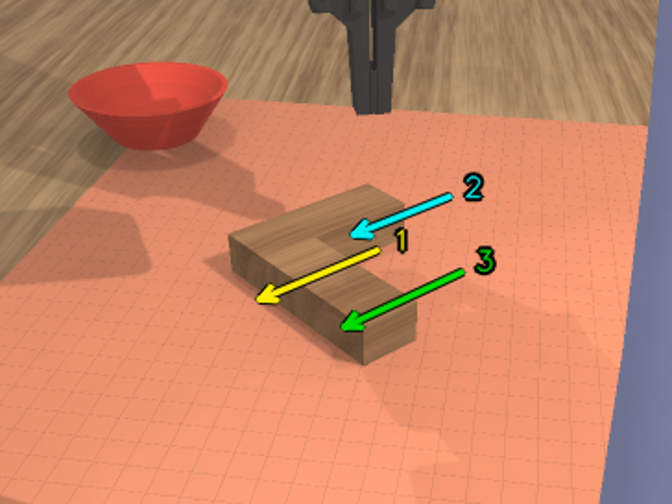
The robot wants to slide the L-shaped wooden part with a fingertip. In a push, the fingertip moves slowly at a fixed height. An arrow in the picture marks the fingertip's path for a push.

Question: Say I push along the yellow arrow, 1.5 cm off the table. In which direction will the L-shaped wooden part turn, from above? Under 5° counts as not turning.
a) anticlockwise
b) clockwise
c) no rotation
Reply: b
